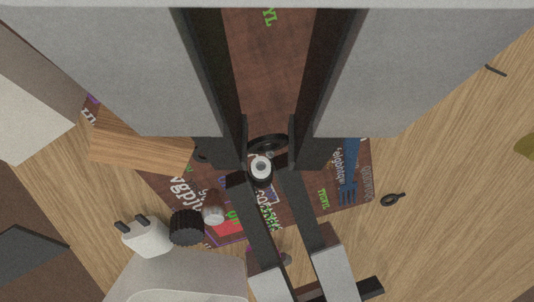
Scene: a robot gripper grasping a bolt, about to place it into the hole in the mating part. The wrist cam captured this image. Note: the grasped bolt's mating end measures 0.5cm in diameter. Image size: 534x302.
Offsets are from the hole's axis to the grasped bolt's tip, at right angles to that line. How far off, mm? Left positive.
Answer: -5 mm
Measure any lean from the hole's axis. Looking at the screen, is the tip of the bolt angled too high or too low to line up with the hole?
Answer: Too high
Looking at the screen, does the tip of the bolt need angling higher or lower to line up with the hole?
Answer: Lower
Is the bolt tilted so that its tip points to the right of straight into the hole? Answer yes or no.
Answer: yes
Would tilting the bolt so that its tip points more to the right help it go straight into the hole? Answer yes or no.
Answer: no
